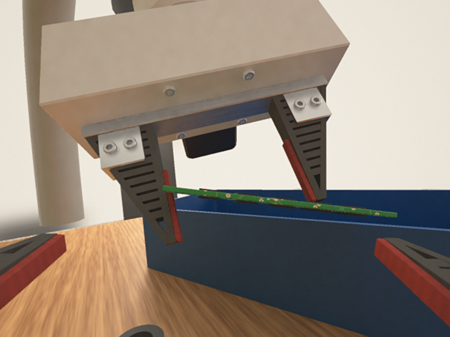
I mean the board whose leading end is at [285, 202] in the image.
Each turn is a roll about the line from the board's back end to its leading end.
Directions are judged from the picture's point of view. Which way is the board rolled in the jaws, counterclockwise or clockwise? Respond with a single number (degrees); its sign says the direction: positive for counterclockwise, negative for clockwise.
-22
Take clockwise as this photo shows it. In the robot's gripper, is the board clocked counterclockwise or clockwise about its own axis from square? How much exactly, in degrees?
clockwise, 22°
